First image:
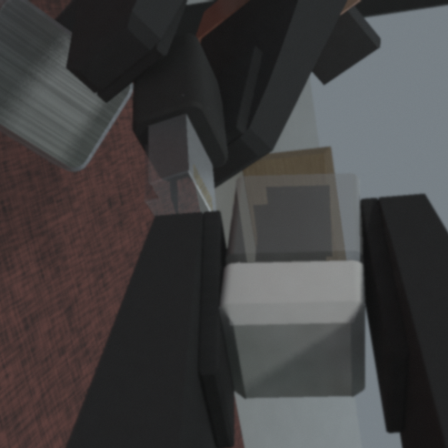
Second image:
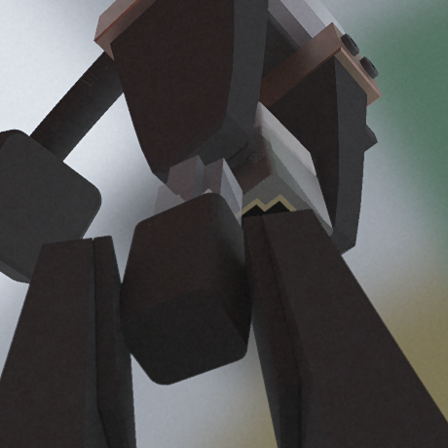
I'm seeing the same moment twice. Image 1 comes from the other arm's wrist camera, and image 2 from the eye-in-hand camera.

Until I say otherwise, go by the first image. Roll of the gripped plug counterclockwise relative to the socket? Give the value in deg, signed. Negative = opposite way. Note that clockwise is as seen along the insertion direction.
-14
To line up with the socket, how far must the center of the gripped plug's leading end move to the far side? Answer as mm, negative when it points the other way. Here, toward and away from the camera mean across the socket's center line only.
-4.4
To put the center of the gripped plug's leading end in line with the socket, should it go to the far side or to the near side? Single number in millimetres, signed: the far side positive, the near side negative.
-4.4
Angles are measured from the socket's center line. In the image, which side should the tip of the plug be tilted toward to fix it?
Left
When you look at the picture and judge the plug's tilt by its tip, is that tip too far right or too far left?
The tip is too far right.
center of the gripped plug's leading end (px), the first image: [184, 203]
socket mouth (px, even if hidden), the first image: [300, 223]
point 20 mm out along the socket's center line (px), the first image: [303, 144]
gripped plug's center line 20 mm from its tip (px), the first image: [180, 127]
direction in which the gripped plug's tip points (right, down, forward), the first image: [0.15, 0.72, -0.68]
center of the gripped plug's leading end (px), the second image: [200, 188]
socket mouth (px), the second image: [264, 232]
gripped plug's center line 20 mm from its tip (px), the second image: [191, 258]
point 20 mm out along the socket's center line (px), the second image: [280, 309]
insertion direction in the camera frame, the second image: [-0.06, -0.66, 0.75]
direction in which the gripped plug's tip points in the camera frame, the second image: [0.07, -0.60, 0.80]
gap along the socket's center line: 6.2 mm
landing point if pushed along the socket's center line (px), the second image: [198, 166]
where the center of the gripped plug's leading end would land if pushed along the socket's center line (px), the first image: [178, 230]
